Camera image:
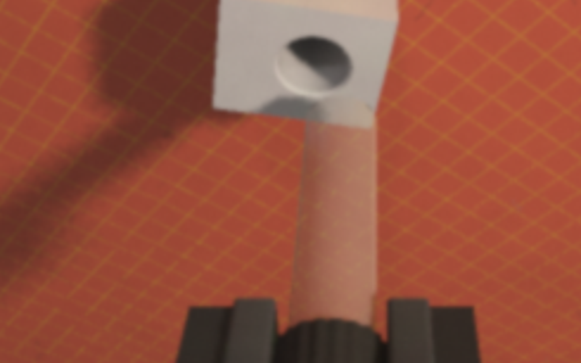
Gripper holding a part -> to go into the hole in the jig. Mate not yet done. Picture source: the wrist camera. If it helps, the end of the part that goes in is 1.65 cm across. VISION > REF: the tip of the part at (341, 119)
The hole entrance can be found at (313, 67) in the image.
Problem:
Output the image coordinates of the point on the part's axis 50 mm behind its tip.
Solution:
(333, 296)
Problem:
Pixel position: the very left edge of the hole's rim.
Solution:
(277, 64)
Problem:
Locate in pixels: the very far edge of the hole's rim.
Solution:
(312, 94)
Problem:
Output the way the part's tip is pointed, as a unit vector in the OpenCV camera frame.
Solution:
[0.00, -0.70, 0.71]
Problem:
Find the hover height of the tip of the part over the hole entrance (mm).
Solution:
10.2 mm
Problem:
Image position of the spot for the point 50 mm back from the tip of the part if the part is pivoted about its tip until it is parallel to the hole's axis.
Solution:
(333, 296)
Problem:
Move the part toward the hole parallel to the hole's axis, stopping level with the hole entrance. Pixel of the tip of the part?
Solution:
(342, 90)
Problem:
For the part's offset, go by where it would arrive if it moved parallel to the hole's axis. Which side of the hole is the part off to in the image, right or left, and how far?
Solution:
Right, 7.3 mm
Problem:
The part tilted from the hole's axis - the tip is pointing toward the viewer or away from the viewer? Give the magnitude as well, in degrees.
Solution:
0°
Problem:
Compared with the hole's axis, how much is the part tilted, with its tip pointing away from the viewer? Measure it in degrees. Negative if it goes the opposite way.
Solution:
0
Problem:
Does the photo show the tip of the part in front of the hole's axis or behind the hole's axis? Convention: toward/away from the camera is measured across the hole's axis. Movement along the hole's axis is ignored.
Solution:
behind
